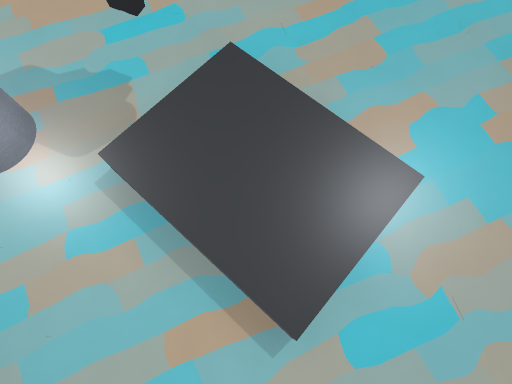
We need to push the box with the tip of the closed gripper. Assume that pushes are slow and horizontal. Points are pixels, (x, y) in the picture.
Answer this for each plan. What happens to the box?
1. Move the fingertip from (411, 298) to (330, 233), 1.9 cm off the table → It slides along with almost no turn.
